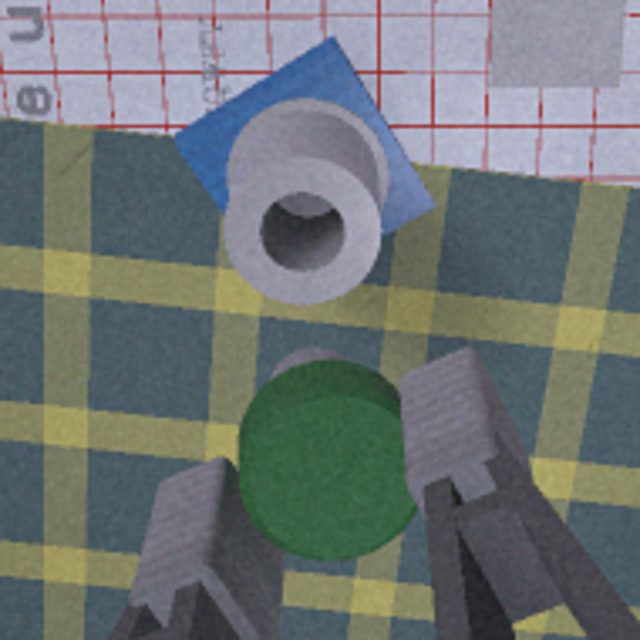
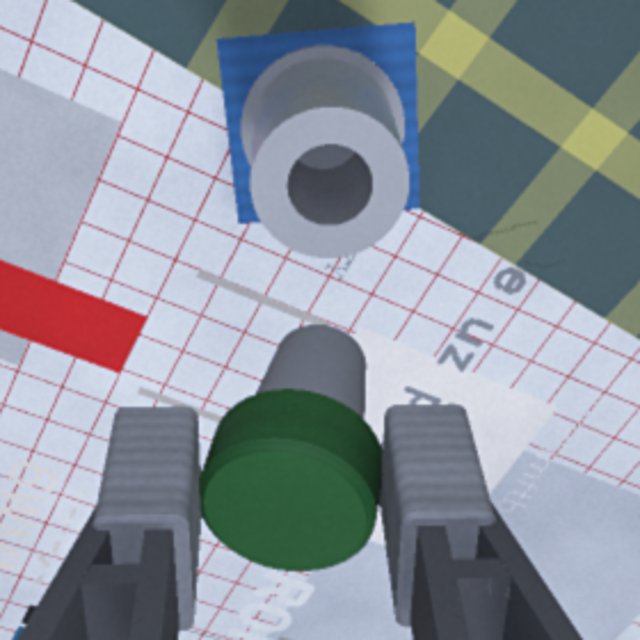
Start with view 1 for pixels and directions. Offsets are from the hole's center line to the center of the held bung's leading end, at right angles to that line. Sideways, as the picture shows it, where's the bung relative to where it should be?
Too far right
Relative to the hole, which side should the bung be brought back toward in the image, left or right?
Left
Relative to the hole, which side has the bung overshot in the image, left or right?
Right
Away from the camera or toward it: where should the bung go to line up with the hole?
Away from it
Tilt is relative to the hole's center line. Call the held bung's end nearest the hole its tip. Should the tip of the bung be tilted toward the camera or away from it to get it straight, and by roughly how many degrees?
Toward the camera, 11°
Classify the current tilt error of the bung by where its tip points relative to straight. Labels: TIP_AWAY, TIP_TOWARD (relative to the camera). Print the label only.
TIP_AWAY
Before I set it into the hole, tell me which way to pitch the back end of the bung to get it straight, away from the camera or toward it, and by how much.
Away from the camera by 11°
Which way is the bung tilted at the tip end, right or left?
Left
